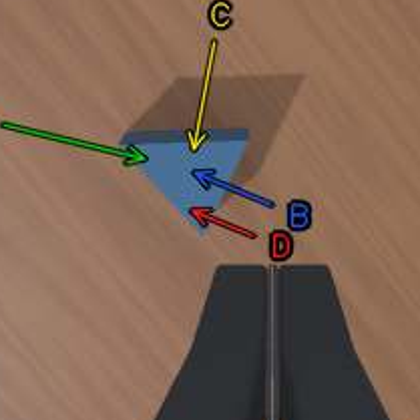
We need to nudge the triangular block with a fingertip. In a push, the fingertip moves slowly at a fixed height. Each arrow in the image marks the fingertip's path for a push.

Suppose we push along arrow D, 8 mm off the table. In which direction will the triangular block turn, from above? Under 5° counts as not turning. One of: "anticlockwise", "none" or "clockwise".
clockwise

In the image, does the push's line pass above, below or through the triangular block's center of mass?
Below it

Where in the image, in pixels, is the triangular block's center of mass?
[192, 167]

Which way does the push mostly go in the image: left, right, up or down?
left

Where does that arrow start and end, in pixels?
From [253, 236] to [193, 211]
